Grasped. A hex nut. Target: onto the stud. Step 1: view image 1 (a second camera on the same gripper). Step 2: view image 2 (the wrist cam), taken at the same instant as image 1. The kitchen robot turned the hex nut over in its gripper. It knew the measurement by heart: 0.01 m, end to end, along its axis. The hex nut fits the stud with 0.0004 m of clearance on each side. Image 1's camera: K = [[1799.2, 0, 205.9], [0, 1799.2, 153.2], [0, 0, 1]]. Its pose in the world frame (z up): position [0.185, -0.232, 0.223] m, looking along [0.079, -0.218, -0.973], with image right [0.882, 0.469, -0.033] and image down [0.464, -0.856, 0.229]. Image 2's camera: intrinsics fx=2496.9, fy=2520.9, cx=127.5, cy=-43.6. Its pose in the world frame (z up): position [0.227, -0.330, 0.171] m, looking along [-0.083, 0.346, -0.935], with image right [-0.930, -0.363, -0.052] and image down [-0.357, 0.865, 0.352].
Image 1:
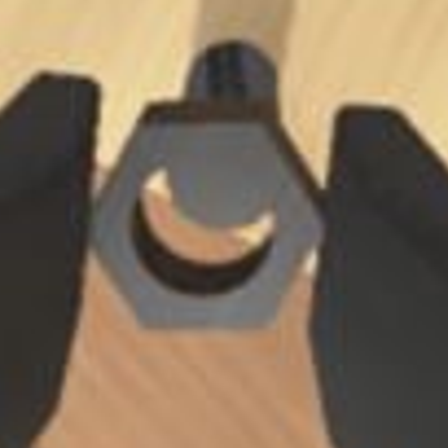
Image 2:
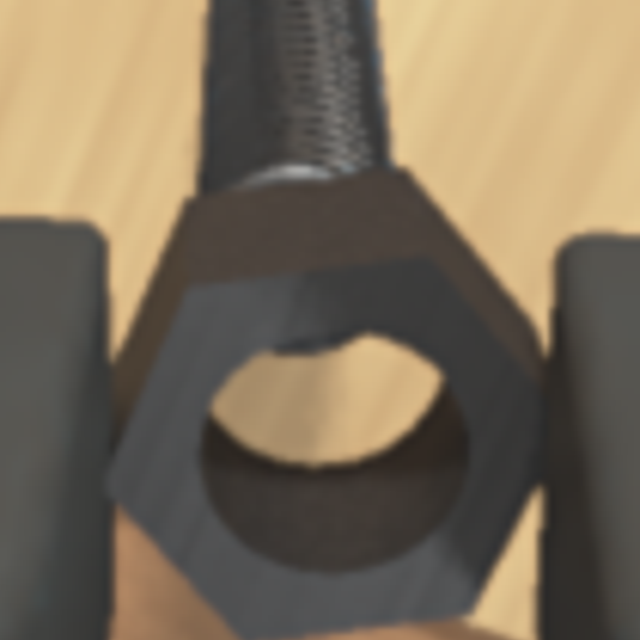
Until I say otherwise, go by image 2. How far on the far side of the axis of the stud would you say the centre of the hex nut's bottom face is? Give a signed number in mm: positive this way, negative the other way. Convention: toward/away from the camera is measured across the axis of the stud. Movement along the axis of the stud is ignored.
0

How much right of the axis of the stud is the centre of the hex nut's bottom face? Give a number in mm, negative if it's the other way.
1

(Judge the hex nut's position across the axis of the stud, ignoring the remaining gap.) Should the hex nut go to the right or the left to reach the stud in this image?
The left

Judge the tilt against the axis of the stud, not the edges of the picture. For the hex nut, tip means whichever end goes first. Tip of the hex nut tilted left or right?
Left

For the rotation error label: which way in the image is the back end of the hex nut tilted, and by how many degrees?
Right, 3°
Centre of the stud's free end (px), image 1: (223, 176)
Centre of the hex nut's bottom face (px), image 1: (210, 198)
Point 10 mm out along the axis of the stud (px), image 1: (220, 202)
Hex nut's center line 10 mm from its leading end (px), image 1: (201, 228)
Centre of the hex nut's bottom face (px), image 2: (319, 352)
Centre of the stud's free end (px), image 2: (297, 266)
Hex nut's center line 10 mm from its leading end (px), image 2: (334, 453)
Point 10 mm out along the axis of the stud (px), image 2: (300, 359)
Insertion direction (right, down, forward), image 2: [0.05, -0.35, 0.93]
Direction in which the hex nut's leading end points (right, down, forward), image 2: [0.00, -0.33, 0.95]
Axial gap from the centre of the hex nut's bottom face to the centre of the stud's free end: 9 mm
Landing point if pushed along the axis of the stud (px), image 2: (316, 267)
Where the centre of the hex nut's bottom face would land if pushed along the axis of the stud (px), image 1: (213, 174)

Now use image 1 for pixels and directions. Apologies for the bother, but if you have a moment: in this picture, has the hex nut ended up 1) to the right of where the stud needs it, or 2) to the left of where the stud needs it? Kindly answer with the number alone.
2

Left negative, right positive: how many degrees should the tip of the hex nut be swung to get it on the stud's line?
-3°

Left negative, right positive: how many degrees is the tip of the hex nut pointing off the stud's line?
3°

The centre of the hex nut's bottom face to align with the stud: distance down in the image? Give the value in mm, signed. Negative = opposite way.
0
